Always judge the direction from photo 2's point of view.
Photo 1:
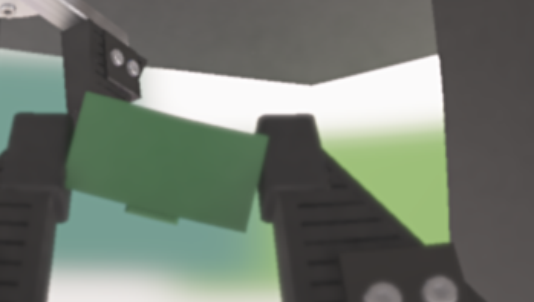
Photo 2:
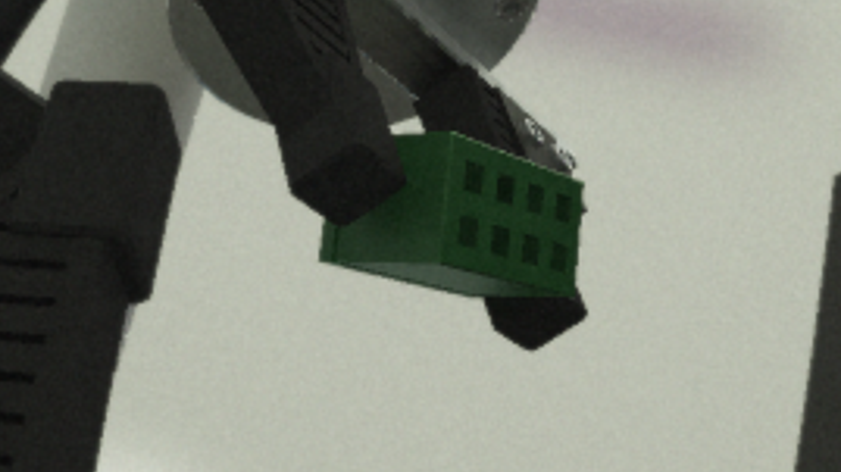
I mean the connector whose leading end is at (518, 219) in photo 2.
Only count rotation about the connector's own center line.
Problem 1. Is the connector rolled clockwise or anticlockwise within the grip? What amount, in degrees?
Anticlockwise, 14 degrees
